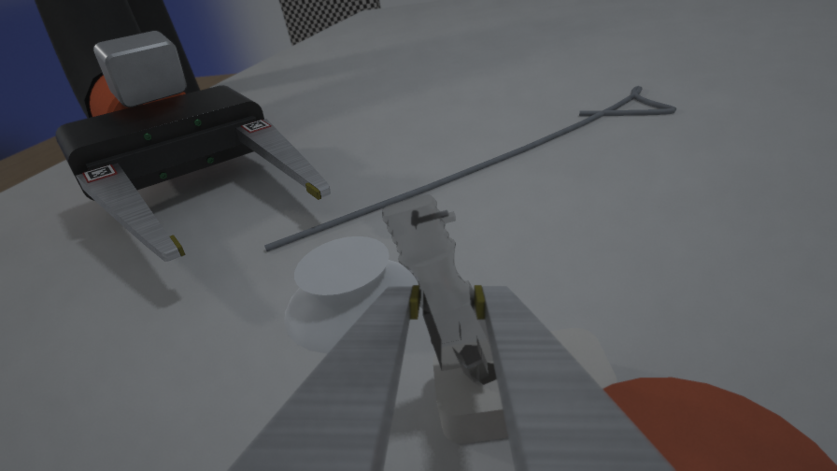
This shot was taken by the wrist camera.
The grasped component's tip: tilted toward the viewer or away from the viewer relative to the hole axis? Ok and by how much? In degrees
3 degrees away

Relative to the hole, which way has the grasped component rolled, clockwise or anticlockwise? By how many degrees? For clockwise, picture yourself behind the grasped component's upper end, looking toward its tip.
5 degrees clockwise

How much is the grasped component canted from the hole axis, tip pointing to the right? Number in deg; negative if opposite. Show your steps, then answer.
Tip at [477, 371]
50 mm back along its center line: [432, 265]
If it were straight, that would be at [461, 253]
The difference has a component of 30.0 px to the left
At about 3.5 px/mm, that's 30.0 / 3.5 = 8.6 mm
Its upper end leans asin(8.6 / 50) = 10° that way, so its tip points to the right
Final answer: 10

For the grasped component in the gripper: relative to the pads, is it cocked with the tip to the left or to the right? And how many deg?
16 degrees right

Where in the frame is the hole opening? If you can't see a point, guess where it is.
[486, 372]

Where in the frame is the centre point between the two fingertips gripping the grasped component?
[447, 293]

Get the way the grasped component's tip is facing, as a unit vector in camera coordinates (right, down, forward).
[0.32, 0.76, 0.56]

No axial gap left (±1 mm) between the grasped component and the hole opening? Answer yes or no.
yes

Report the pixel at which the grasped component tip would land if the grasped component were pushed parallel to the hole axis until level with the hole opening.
[477, 373]
